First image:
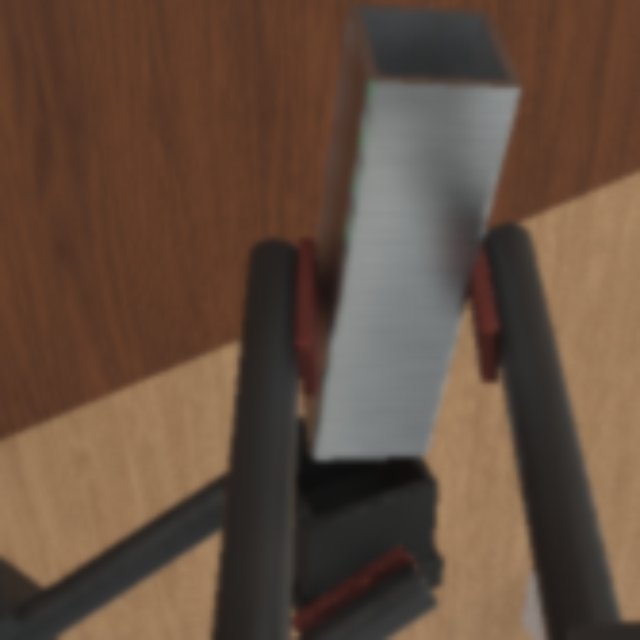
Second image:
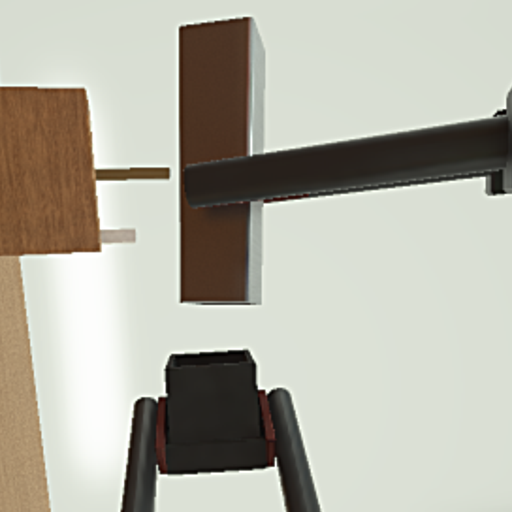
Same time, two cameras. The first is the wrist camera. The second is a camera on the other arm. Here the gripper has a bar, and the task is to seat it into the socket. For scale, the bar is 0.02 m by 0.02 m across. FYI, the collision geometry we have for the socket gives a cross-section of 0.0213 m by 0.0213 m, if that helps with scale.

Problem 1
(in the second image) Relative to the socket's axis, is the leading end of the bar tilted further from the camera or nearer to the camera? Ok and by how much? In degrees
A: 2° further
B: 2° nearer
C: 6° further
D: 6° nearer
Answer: D
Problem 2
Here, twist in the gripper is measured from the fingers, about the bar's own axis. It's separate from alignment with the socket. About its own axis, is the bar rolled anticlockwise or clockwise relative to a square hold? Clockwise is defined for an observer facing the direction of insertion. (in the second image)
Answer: Anticlockwise
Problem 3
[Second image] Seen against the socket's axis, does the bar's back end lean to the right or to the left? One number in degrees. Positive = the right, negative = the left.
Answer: 4
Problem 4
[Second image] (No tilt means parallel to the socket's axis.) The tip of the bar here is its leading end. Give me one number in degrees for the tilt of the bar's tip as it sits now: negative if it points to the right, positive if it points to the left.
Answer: +4°
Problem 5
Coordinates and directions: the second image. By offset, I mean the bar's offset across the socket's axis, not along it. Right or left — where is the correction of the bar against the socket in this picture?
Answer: Left
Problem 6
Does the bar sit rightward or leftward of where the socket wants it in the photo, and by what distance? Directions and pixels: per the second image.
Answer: Rightward, 4.6 mm
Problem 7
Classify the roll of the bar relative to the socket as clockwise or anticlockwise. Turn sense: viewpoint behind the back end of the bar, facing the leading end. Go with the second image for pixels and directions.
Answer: Clockwise
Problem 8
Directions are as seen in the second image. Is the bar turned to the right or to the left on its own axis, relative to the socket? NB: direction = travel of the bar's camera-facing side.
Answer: Left
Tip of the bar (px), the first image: [362, 411]
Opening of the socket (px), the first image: [346, 455]
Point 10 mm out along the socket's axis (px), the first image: [346, 416]
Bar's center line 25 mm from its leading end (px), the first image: [383, 303]
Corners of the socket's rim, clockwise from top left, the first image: [270, 432], [376, 398], [425, 478], [313, 518]
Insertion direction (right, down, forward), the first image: [-0.03, 0.78, 0.62]
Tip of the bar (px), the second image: [222, 303]
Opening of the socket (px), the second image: [209, 358]
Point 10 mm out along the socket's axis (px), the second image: [207, 324]
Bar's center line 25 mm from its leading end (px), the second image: [222, 214]
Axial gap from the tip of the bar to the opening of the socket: 15.5 mm
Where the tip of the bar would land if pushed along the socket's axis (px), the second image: [225, 356]
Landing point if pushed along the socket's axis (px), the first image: [362, 471]
